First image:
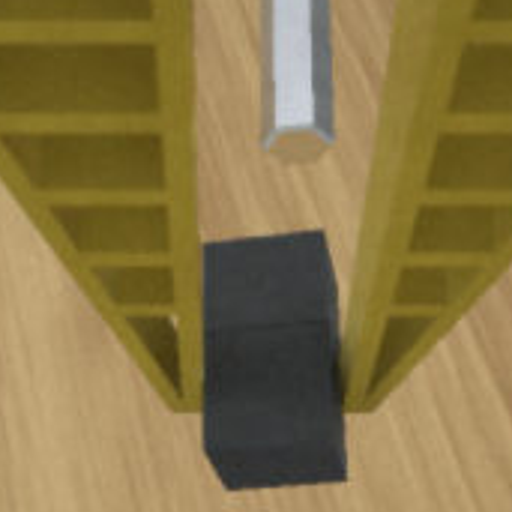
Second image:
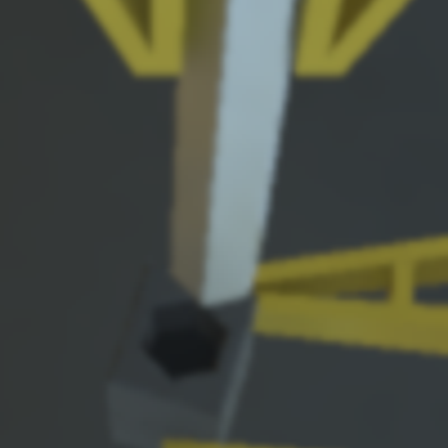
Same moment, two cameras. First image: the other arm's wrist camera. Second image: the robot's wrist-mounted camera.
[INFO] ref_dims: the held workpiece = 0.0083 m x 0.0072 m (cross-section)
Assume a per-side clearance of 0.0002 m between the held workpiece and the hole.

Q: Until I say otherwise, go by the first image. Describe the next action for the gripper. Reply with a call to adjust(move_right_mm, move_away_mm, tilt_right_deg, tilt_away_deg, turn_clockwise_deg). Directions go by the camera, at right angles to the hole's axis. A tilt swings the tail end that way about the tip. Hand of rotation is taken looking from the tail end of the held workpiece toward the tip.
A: adjust(-3.3, 2.2, -1, 0, 2)
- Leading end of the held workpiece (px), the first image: (297, 148)
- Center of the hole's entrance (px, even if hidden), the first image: (272, 261)
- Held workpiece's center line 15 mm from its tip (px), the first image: (295, 43)
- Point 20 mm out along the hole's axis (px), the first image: (268, 113)
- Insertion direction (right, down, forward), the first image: [0.00, 0.90, -0.44]
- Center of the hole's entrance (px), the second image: (183, 337)
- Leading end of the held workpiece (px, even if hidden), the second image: (214, 265)
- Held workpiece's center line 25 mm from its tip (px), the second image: (225, 159)
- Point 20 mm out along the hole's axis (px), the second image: (186, 271)
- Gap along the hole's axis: 13 mm
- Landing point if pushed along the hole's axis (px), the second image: (211, 309)
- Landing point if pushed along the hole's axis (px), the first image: (301, 249)
